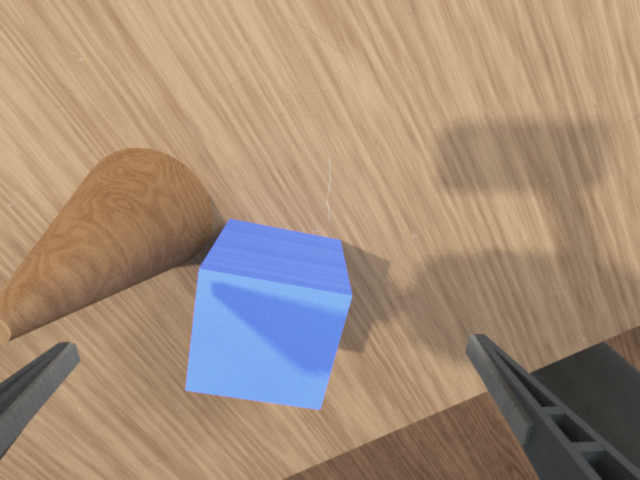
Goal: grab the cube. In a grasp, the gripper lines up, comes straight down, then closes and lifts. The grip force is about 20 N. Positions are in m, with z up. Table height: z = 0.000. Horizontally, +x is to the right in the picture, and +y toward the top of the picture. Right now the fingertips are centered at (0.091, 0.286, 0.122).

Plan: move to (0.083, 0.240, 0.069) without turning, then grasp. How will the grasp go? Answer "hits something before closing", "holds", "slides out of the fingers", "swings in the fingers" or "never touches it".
never touches it

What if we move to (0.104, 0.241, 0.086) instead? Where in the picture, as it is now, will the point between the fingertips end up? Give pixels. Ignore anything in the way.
(320, 383)

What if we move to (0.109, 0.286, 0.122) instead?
(340, 346)

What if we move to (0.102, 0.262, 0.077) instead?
(314, 326)

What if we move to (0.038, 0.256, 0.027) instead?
(191, 282)

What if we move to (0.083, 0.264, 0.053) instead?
(272, 293)

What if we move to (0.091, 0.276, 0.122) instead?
(275, 378)

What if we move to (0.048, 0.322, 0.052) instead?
(178, 165)

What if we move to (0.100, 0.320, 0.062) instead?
(306, 175)
